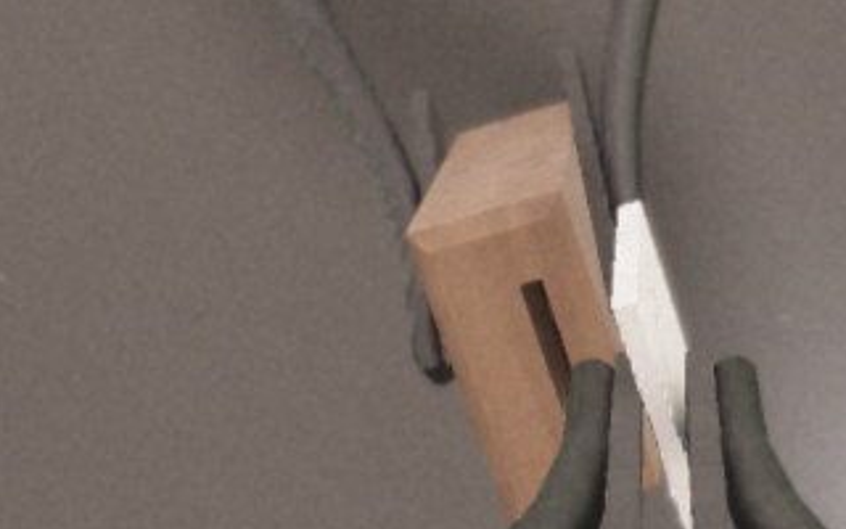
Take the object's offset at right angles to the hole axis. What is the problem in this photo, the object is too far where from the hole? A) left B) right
B
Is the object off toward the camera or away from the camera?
toward the camera
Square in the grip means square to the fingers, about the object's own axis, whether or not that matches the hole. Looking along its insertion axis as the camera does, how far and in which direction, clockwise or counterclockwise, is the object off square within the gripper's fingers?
It's 15.7° counterclockwise off square in the fingers.
